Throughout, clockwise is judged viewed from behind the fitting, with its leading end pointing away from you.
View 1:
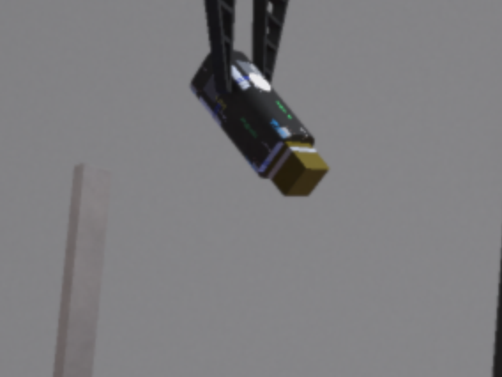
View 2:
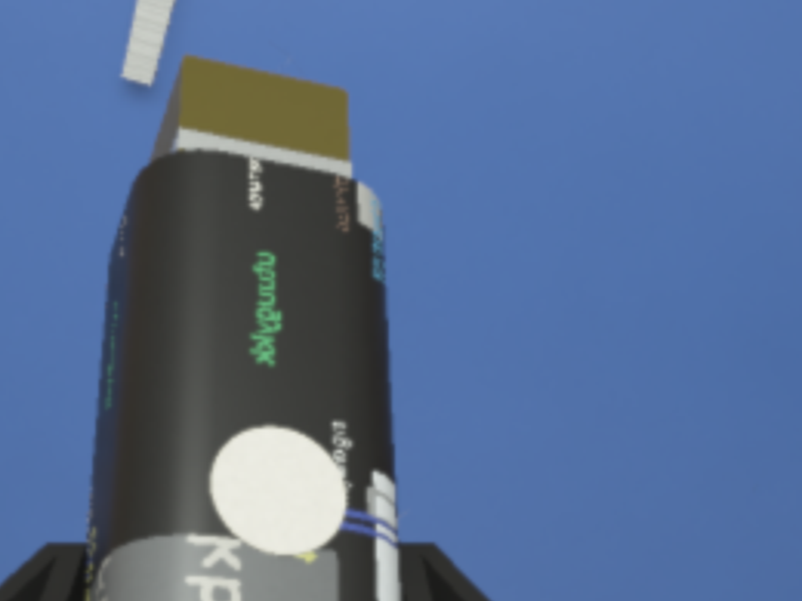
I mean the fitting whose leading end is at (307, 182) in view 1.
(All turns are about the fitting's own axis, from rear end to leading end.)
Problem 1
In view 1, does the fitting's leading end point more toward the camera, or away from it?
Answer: toward
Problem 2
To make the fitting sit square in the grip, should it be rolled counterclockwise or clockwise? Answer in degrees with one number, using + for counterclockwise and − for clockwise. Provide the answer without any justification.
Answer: 17
